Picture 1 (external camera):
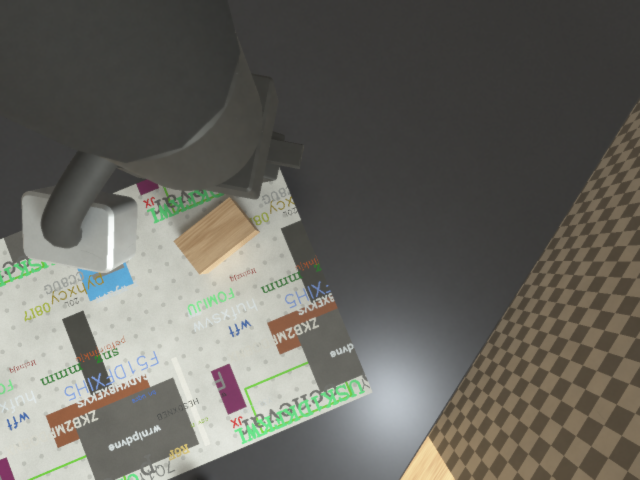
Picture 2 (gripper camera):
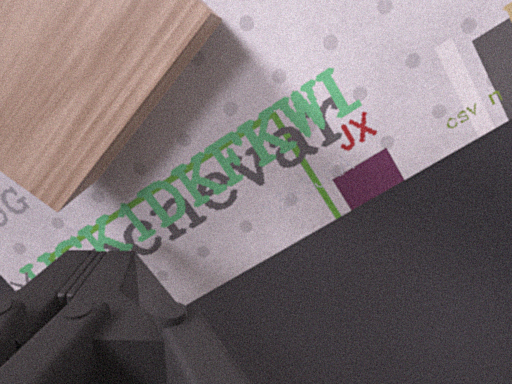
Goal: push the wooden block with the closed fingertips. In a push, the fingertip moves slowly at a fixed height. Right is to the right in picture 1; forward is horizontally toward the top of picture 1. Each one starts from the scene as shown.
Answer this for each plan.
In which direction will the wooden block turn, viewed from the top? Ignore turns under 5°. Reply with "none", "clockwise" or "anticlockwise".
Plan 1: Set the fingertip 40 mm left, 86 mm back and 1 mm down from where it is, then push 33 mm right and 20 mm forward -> anticlockwise
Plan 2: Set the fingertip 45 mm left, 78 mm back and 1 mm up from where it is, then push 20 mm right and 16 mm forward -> none
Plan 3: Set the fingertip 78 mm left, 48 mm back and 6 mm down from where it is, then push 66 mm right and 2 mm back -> anticlockwise
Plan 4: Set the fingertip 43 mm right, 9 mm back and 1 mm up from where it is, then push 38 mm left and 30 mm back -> none
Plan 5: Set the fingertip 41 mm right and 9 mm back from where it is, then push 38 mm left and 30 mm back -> none
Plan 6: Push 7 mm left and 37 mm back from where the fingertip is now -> clockwise
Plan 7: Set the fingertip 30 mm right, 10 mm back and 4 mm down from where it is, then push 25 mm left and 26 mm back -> none
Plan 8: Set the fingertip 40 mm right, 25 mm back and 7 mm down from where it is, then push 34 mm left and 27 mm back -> clockwise
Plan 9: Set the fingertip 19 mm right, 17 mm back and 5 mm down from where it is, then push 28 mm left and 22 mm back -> anticlockwise
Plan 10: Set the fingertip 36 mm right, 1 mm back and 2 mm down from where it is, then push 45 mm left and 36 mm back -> anticlockwise
